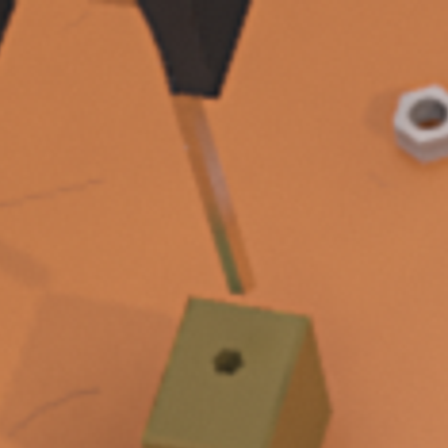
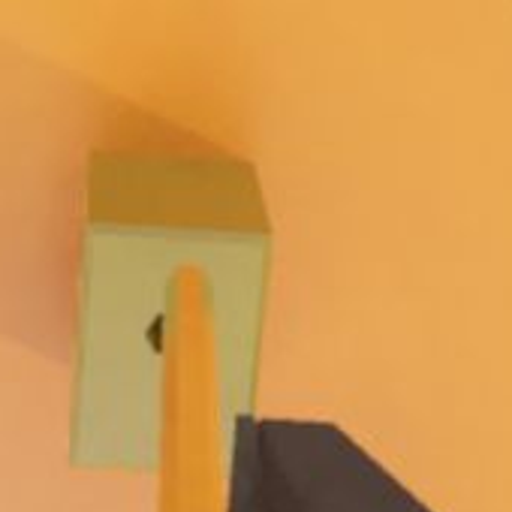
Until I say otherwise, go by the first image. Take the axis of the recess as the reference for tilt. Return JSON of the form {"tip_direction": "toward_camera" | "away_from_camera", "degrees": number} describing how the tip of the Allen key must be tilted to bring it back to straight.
{"tip_direction": "away_from_camera", "degrees": 1.6}
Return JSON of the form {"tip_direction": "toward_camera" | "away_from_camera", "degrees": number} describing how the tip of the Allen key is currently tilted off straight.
{"tip_direction": "toward_camera", "degrees": 1.6}
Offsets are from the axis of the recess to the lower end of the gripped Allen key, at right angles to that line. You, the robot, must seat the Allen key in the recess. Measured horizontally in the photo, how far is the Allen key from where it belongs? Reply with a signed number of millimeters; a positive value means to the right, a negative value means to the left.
+4.5 mm
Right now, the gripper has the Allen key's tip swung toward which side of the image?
Right
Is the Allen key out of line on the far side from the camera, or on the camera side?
On the far side from the camera, 6.7 mm.
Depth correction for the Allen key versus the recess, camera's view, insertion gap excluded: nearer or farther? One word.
nearer
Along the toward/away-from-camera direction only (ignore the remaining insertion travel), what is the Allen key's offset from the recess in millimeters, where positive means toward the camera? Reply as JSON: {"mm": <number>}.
{"mm": -6.7}
